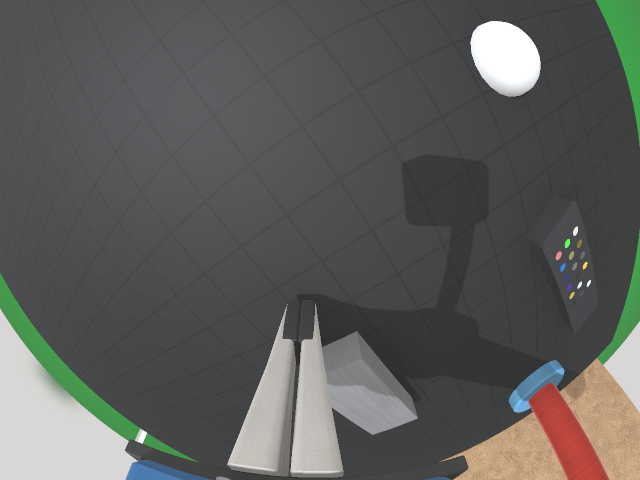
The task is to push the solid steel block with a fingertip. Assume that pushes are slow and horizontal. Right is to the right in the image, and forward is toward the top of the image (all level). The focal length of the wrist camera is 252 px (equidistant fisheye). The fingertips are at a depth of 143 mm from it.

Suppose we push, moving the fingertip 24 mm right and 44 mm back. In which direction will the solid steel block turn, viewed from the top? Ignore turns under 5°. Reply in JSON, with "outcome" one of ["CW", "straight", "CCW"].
{"outcome": "straight"}

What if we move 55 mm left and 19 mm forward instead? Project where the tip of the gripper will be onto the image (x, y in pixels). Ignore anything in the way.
(207, 283)

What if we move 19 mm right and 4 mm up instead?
(334, 317)
